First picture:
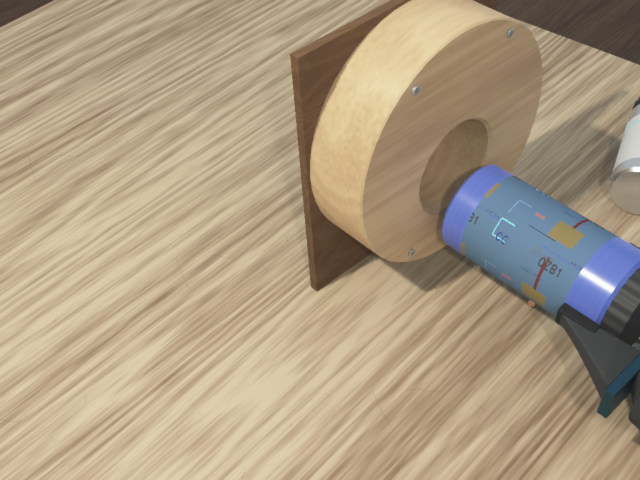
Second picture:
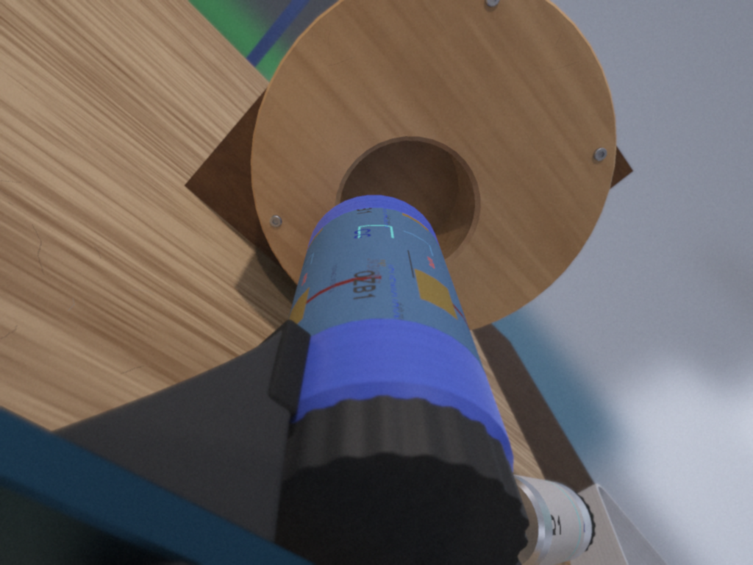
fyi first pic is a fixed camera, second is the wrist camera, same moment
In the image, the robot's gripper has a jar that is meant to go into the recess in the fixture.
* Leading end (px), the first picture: [470, 204]
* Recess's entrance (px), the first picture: [456, 167]
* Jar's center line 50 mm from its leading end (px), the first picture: [538, 246]
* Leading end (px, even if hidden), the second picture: [373, 256]
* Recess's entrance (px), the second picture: [407, 212]
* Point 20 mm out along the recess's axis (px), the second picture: [412, 227]
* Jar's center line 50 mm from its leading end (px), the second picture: [375, 323]
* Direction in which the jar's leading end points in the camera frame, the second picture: [-0.01, -0.50, 0.86]
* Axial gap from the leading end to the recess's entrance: 12.1 mm
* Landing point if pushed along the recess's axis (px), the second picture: [372, 245]
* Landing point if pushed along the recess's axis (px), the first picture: [455, 194]
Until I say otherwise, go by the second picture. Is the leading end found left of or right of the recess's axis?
Left
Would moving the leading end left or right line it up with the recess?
Right
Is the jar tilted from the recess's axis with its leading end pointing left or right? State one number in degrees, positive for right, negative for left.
+1
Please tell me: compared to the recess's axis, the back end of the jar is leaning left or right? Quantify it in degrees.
Left, 1°
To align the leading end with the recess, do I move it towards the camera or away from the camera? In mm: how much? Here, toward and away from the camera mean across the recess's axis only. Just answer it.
Towards, 12.1 mm
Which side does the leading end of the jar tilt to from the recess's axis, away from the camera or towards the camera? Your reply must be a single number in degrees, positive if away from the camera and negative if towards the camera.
-3
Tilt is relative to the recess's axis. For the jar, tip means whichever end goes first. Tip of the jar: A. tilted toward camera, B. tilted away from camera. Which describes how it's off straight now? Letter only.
A
